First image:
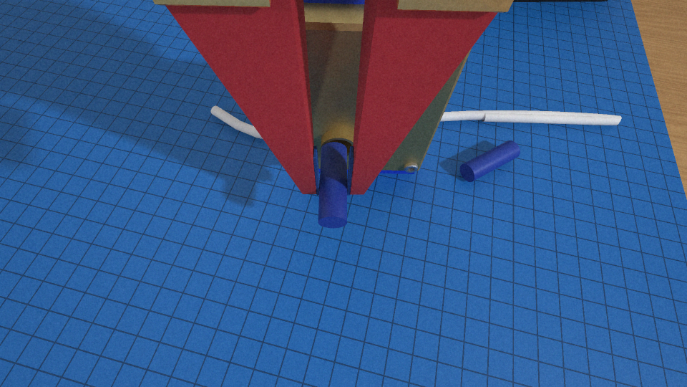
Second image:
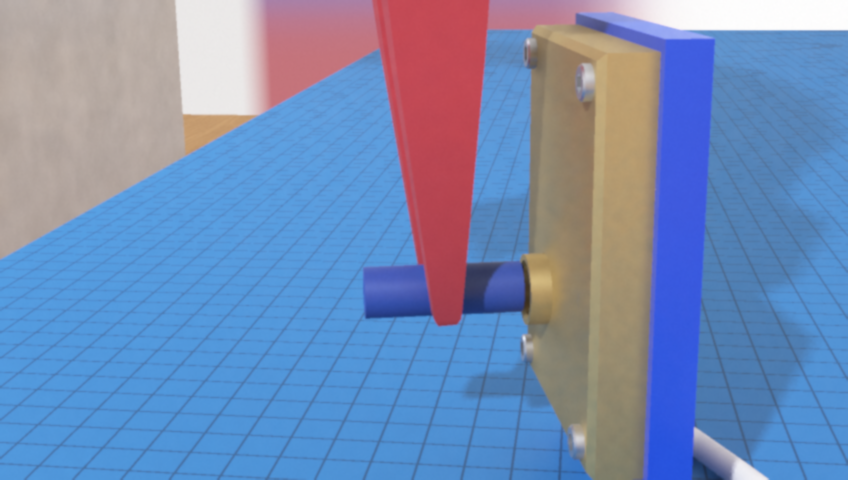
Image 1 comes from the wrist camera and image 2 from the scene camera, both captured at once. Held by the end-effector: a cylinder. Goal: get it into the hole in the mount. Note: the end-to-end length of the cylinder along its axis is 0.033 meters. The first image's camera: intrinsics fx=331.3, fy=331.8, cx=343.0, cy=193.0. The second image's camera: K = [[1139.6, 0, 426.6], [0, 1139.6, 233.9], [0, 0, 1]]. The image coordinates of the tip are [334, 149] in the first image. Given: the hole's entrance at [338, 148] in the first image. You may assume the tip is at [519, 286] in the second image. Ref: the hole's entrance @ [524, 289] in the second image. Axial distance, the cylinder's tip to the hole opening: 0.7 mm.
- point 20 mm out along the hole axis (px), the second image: [429, 293]
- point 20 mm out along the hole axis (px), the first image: [338, 190]
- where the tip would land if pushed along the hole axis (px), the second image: [523, 286]
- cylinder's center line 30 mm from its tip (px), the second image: [378, 292]
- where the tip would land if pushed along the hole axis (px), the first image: [334, 148]
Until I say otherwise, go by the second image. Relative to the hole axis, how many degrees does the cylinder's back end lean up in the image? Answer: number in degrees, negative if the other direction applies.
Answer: 0
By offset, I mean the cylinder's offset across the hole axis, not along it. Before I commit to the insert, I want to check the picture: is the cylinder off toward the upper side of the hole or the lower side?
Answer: It's off toward the upper side in the picture.
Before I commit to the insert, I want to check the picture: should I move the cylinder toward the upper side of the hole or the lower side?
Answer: Move it toward the lower side in the picture.
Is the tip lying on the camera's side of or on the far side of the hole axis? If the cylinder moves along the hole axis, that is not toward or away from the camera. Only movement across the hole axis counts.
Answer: far side
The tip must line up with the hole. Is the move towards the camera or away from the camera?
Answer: towards
